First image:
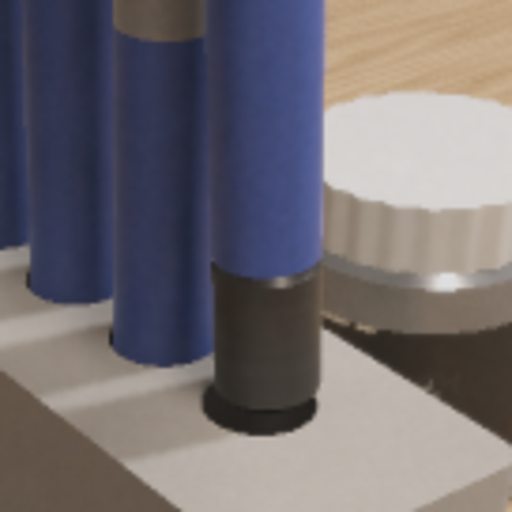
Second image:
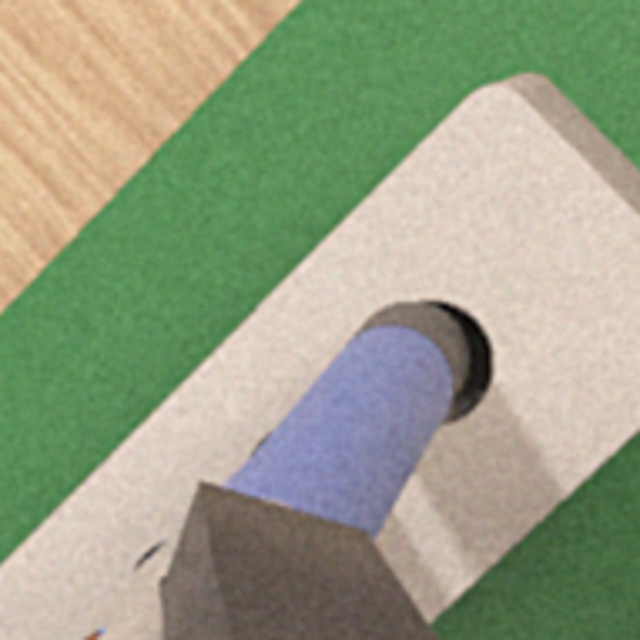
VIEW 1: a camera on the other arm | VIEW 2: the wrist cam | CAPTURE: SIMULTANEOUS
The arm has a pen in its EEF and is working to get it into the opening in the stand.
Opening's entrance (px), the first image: (259, 403)
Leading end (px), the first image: (267, 391)
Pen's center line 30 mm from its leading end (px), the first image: (265, 70)
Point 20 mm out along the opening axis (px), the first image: (269, 199)
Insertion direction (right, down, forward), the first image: [0.04, 0.81, 0.59]
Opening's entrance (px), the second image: (429, 363)
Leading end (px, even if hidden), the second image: (411, 356)
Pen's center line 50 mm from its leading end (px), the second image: (321, 486)
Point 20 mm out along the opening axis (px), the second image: (405, 395)
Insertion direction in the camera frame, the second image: [0.23, -0.21, 0.95]
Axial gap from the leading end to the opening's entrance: 0.4 mm
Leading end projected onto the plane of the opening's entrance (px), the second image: (411, 356)
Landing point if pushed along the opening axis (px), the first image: (267, 395)

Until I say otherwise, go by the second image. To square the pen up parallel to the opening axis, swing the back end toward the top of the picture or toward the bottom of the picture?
Up

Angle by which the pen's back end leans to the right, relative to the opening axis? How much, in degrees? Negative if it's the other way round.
-1

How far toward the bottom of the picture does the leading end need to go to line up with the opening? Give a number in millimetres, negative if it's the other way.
0.6

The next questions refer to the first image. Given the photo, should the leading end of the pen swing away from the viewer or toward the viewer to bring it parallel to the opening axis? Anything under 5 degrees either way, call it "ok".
ok

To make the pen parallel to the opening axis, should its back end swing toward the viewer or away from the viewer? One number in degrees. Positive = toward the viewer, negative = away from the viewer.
1

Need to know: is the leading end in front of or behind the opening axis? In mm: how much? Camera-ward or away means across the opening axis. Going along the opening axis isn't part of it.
Behind, 1.4 mm

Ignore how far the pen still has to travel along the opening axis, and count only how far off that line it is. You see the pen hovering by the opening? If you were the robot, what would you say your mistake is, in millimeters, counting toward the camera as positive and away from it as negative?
-1.4 mm
